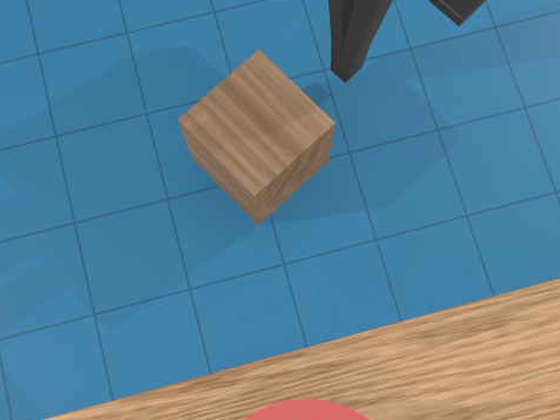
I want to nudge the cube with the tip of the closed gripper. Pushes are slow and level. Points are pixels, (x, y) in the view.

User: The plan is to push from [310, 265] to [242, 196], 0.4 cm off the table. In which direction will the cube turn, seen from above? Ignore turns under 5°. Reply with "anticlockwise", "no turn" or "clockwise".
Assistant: clockwise
